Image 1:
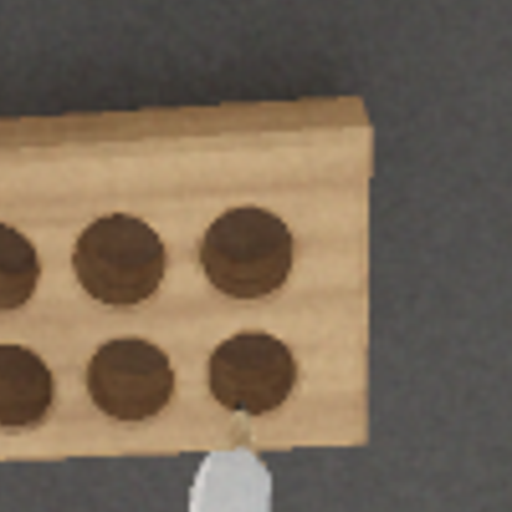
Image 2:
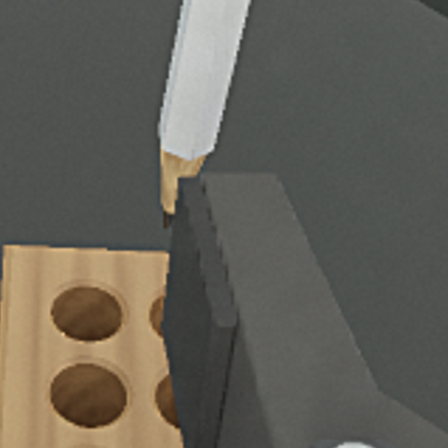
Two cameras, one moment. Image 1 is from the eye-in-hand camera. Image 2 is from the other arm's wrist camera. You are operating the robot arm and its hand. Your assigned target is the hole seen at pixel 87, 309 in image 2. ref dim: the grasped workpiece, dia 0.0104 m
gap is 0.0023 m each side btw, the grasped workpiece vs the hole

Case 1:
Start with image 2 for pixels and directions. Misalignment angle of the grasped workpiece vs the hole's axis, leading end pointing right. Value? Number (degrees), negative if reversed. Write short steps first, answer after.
Leading end at [166, 227]
50 mm back along its center line: [210, 24]
If it were straight, that would be at [195, 12]
The difference has a component of 15.4 px right
At about 6.21 px/mm, that's 15.4 / 6.21 = 2.5 mm
Its rear end leans asin(2.5 / 50) = 3° that way, so its leading end points left
Answer: -3
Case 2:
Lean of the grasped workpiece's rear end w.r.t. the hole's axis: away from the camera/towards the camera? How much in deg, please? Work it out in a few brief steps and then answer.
If it were straight, the grasped workpiece would be seen about 45° from end-on
It's seen about 42° from end-on
Its rear end leans 45 - 42 = 3° towards the camera, so its leading end points away from the camera
Answer: towards, 3°
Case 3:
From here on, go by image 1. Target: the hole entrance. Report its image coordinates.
[247, 255]
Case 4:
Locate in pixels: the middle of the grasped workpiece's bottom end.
[241, 403]
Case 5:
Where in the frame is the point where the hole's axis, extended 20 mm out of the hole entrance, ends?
[248, 298]
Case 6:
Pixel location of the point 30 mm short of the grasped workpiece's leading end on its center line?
[229, 503]
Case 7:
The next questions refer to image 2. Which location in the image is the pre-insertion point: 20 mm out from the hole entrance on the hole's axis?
[92, 242]
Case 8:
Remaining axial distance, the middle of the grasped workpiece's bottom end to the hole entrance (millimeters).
26.7 mm
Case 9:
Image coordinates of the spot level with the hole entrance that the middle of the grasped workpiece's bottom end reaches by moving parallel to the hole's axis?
[154, 318]
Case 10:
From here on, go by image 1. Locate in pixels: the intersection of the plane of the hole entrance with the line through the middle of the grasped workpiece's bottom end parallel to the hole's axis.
[241, 338]
